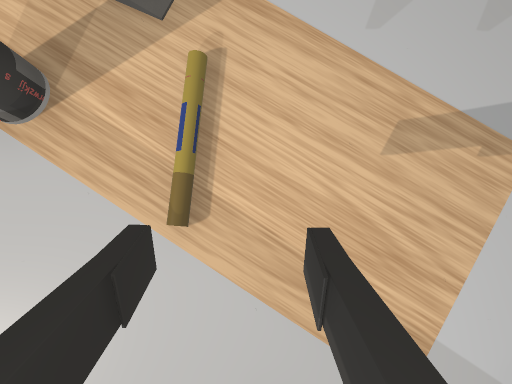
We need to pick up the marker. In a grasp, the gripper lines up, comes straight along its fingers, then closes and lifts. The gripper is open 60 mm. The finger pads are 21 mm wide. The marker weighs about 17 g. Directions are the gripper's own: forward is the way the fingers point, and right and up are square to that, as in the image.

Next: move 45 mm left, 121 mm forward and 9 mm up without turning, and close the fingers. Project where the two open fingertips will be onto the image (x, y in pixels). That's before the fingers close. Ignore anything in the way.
(147, 150) and (224, 151)

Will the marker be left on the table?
No
